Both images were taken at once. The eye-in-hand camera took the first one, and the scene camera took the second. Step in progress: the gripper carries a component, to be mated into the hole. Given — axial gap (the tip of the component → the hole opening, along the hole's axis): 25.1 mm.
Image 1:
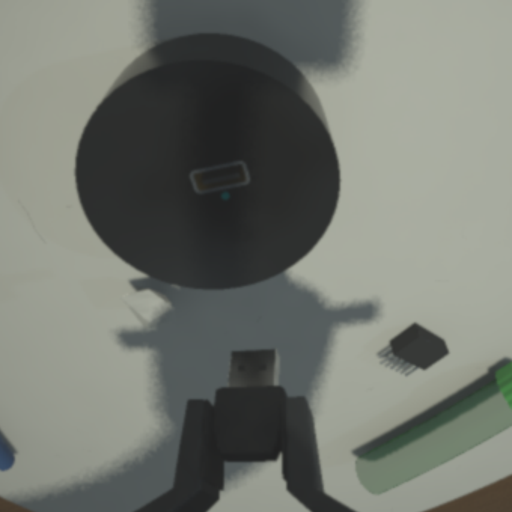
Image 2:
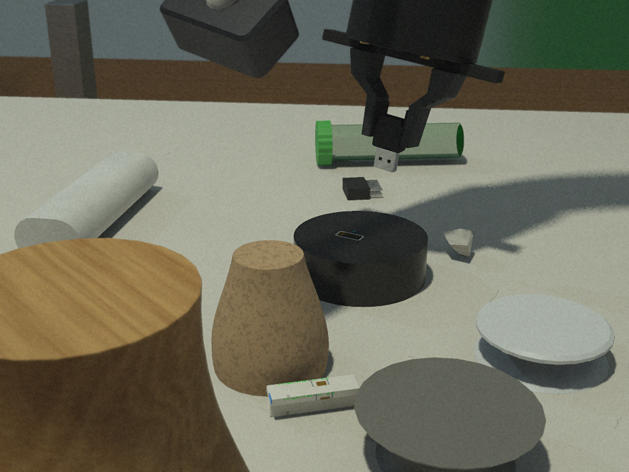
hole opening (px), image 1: [219, 177]
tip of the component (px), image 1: [255, 354]
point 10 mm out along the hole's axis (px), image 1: [217, 200]
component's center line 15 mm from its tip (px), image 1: [251, 404]
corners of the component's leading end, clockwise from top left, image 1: [230, 350], [276, 348], [279, 357], [235, 360]
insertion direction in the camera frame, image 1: [-0.16, -0.56, 0.81]
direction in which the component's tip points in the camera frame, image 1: [-0.05, -0.60, 0.80]
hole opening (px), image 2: [349, 235]
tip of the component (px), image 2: [384, 168]
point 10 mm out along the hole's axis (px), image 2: [349, 217]
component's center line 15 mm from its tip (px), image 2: [389, 142]
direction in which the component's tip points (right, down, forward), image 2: [-0.12, 0.90, 0.42]
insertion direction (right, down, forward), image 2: [0.00, 0.92, 0.39]
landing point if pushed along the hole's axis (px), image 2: [383, 212]
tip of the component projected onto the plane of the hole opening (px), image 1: [252, 286]
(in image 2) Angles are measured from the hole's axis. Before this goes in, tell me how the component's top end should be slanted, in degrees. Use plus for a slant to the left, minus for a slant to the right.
+7°
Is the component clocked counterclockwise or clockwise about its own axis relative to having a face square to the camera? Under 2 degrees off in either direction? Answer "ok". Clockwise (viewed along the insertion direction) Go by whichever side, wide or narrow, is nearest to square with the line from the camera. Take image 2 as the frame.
clockwise
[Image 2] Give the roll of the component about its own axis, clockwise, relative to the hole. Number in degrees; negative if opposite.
2
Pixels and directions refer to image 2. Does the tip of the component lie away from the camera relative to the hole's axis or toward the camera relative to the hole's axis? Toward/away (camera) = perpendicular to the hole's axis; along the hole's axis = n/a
away
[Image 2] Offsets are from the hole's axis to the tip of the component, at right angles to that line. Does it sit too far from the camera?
Yes.
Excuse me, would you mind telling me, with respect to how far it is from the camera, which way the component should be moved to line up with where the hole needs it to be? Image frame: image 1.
Nearer the camera
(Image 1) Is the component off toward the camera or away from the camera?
away from the camera
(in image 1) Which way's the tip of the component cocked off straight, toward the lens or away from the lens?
Toward
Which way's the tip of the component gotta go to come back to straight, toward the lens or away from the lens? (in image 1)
Away
